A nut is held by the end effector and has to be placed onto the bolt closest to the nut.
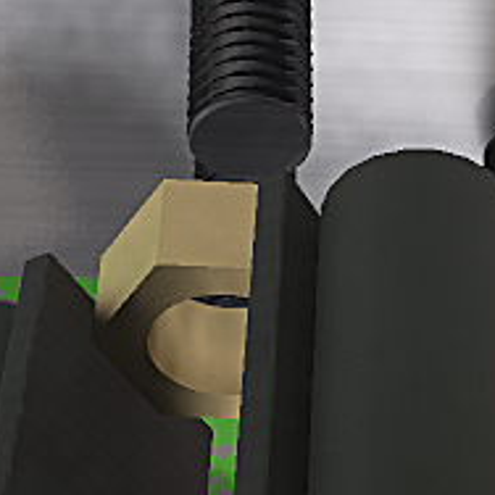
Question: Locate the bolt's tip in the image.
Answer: (250, 143)
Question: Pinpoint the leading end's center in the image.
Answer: (230, 258)
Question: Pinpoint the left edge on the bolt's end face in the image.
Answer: (187, 141)
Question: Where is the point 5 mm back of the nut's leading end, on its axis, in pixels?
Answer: (226, 322)
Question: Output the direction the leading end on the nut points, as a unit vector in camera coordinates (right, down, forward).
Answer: [-0.03, -0.76, 0.64]
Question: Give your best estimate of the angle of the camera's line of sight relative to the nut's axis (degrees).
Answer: 46.1
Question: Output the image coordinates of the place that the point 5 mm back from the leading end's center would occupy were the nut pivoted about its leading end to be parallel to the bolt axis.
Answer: (228, 328)
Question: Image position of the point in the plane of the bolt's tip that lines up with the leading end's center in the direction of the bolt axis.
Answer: (232, 139)
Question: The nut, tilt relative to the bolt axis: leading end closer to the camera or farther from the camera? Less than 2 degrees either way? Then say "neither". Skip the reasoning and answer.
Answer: Farther
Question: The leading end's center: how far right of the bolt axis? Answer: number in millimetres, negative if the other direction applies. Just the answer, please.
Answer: -1
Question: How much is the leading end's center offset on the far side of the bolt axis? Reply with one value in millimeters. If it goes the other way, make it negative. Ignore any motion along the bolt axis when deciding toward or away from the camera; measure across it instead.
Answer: 0
